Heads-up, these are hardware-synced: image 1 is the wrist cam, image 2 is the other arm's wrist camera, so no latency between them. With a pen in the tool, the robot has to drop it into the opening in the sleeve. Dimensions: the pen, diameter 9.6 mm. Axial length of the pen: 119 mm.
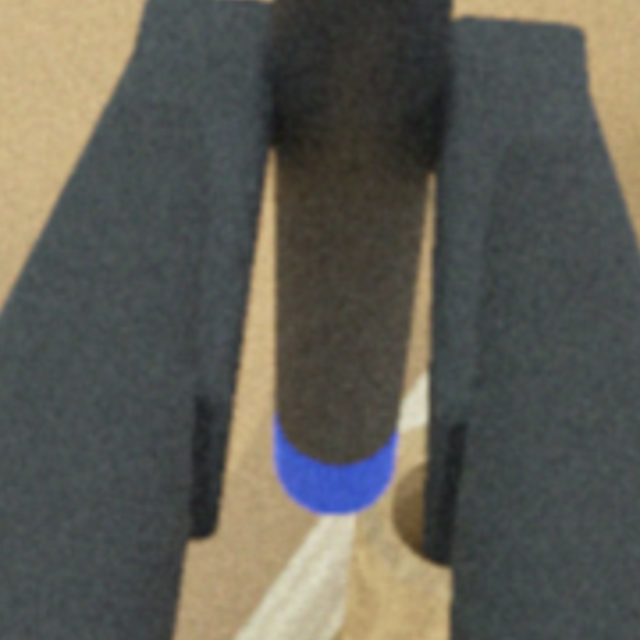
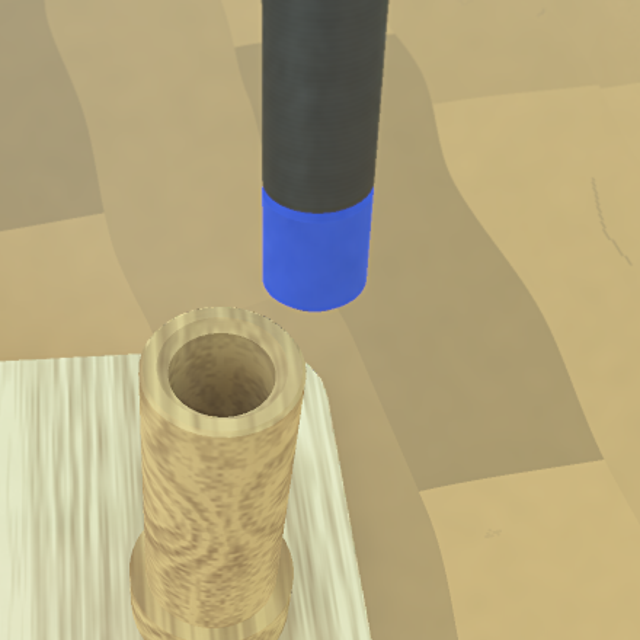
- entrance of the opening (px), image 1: [454, 505]
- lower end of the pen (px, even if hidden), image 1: [334, 462]
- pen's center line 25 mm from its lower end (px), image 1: [342, 335]
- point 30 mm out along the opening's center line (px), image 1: [491, 311]
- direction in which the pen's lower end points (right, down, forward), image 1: [0.02, 0.51, 0.86]
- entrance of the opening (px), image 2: [222, 366]
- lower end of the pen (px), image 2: [313, 284]
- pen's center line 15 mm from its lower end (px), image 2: [319, 148]
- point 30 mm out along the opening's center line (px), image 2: [235, 113]
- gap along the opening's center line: 5.5 mm
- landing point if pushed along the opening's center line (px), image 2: [308, 323]
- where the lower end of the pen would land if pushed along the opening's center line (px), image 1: [331, 494]
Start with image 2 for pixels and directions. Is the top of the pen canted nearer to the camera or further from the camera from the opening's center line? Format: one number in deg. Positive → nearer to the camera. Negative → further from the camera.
-6
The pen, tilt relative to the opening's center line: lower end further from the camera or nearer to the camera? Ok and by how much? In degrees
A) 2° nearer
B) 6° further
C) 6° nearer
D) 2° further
C
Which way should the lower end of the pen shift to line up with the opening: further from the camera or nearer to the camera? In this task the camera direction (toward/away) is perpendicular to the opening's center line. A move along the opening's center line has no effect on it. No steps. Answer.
nearer
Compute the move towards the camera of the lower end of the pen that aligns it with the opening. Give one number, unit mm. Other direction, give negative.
+6.3
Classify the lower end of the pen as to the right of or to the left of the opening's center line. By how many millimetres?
7.8 mm right
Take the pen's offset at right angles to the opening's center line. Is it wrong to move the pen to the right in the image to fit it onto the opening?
Yes
